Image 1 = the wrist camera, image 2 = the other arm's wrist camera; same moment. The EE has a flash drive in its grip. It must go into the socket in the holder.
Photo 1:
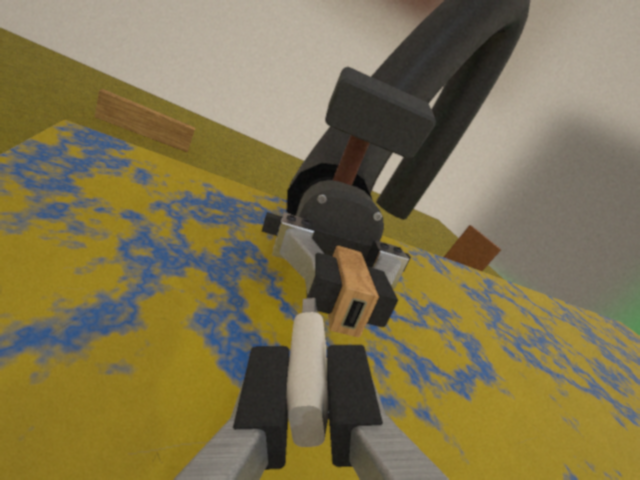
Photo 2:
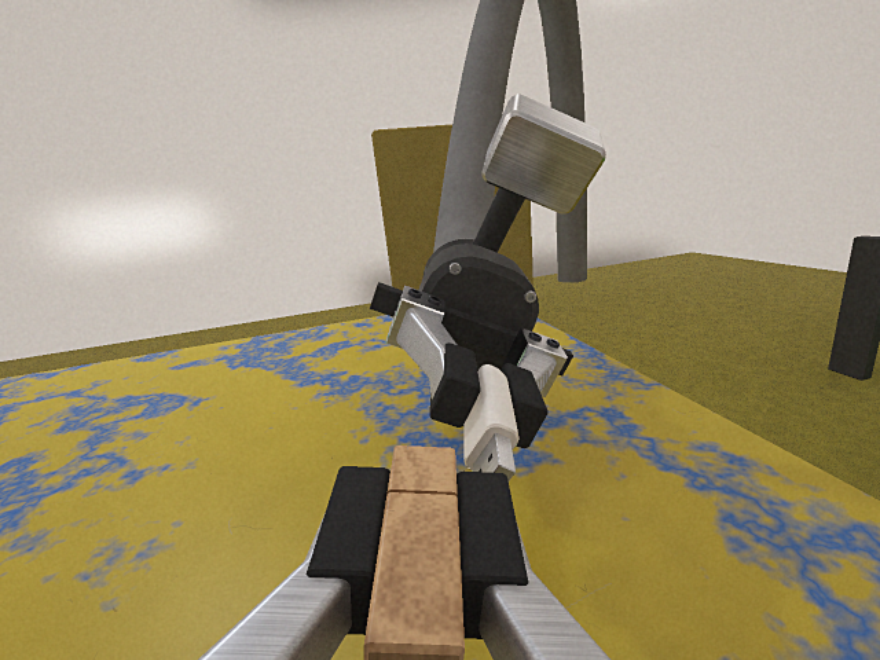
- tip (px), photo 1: [310, 311]
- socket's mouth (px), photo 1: [353, 314]
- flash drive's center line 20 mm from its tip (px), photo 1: [309, 348]
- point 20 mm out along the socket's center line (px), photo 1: [362, 350]
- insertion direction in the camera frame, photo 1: [-0.04, -0.38, 0.92]
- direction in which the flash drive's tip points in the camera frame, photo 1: [-0.01, -0.36, 0.93]
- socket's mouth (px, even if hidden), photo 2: [423, 482]
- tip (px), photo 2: [494, 486]
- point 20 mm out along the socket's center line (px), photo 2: [425, 428]
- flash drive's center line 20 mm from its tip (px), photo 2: [489, 432]
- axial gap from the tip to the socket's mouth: 2.3 mm
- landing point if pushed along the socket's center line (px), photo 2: [495, 493]
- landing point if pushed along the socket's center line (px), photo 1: [310, 308]

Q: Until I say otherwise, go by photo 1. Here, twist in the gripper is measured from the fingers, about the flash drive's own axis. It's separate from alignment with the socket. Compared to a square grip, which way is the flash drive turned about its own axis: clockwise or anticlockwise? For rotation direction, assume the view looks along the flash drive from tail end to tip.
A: anticlockwise

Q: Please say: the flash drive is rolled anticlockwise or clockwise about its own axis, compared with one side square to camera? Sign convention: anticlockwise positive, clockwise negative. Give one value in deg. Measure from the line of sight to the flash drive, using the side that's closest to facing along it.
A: 8

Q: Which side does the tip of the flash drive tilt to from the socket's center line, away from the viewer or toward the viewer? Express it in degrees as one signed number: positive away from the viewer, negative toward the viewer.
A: 2

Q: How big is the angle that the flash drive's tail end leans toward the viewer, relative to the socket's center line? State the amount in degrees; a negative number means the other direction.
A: 2

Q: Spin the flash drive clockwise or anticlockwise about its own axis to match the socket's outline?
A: clockwise

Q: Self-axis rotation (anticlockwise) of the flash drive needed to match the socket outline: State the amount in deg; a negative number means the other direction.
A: -24

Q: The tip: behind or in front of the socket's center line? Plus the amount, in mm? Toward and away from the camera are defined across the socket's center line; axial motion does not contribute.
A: 5.2 mm in front

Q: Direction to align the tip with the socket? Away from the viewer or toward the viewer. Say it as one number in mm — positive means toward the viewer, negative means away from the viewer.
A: -5.2

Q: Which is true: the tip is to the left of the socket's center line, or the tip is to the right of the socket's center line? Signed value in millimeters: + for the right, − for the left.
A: -16.0

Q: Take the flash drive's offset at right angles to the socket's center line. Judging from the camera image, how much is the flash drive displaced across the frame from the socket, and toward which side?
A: 16.0 mm toward the left

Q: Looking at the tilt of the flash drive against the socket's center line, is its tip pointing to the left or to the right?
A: right

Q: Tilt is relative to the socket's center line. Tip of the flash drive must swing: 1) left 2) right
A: 1

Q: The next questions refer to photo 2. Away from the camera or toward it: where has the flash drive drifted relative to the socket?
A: Away from it

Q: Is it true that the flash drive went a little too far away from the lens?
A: Yes
